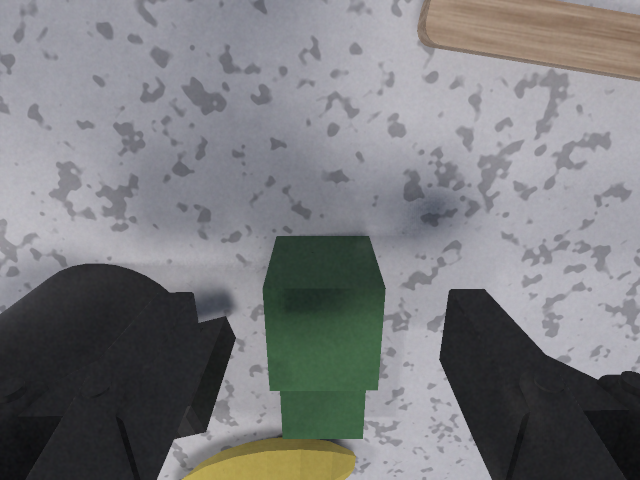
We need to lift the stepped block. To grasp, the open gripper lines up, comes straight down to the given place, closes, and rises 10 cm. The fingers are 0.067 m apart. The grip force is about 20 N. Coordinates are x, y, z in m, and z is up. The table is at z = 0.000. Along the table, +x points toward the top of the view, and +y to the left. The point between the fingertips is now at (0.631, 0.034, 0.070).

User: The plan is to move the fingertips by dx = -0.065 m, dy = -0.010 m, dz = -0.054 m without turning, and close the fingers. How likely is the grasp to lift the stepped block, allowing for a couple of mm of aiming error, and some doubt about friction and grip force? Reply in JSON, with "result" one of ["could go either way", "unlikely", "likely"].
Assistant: {"result": "could go either way"}
